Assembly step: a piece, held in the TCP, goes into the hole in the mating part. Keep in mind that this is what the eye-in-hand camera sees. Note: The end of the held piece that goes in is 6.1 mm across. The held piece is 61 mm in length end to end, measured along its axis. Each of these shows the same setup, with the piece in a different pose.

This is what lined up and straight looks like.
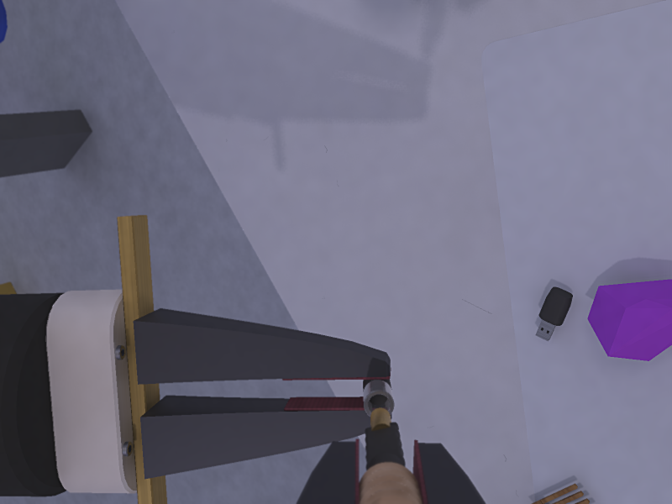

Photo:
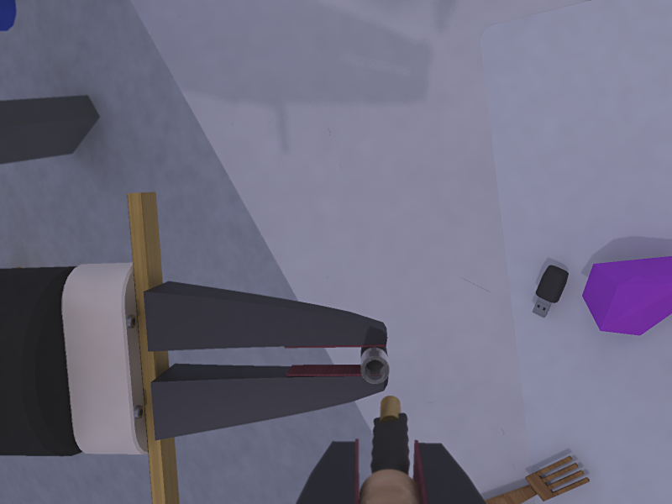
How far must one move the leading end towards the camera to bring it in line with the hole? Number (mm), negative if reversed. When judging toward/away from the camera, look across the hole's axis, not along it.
3.8
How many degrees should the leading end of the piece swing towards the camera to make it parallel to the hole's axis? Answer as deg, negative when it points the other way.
-5
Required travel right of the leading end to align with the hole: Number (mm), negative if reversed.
-3.9
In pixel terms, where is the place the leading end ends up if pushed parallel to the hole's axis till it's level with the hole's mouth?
(387, 380)

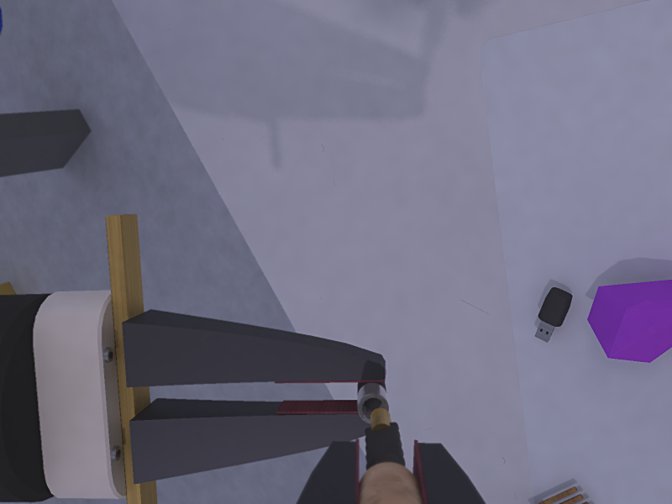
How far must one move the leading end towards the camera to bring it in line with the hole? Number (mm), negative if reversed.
0.6
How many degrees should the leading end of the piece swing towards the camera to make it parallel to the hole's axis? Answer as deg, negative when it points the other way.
0
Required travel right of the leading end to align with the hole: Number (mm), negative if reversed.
-1.9
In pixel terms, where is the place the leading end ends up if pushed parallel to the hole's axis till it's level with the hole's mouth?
(379, 410)
